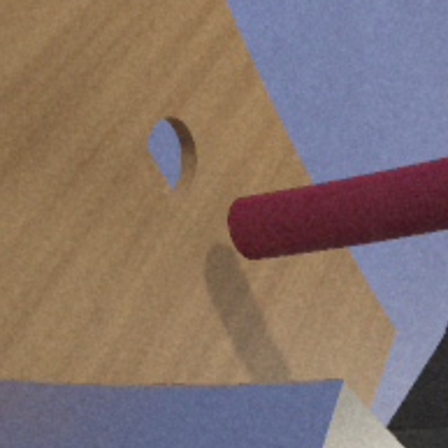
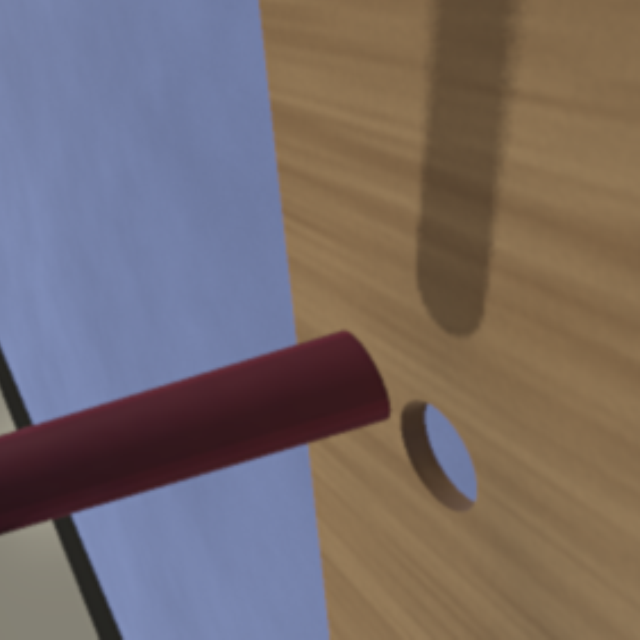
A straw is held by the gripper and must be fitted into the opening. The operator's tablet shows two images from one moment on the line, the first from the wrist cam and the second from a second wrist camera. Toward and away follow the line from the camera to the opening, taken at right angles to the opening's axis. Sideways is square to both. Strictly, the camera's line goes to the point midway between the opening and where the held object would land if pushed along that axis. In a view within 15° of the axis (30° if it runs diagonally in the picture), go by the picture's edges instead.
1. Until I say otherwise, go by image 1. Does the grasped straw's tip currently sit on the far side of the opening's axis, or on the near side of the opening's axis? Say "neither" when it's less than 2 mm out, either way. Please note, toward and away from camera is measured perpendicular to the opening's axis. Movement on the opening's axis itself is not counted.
far side

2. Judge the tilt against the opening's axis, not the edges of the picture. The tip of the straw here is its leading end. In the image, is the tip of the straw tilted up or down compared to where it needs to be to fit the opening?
down

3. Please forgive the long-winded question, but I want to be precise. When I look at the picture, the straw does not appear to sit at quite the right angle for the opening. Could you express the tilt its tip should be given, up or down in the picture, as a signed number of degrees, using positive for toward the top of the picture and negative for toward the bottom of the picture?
+9.7°
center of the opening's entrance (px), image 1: (172, 156)
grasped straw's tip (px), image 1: (248, 228)
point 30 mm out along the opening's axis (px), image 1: (388, 160)
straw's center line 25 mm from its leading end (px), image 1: (424, 197)
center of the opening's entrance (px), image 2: (436, 454)
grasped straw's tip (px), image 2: (363, 374)
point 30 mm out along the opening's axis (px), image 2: (122, 527)
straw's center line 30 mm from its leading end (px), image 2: (37, 473)
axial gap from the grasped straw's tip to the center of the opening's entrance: 7.0 mm
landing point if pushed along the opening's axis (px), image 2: (438, 357)
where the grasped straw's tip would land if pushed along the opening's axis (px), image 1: (204, 225)

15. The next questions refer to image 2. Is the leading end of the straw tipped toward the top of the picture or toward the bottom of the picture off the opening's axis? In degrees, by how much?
up, 3.6°

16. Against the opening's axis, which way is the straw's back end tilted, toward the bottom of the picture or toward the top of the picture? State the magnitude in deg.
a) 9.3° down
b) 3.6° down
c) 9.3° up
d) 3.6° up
b

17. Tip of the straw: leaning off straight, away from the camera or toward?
Toward

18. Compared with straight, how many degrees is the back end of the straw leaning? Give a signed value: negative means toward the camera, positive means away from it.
+9.2°
